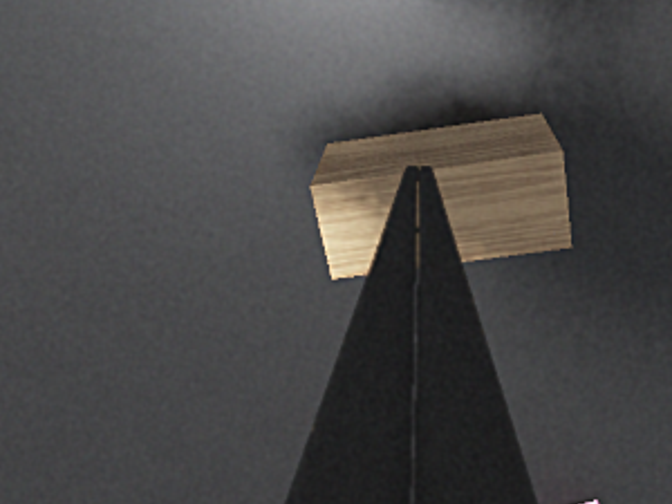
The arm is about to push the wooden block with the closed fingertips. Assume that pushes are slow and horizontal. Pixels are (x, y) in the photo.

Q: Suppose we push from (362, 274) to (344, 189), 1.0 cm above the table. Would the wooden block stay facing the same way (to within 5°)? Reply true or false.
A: false
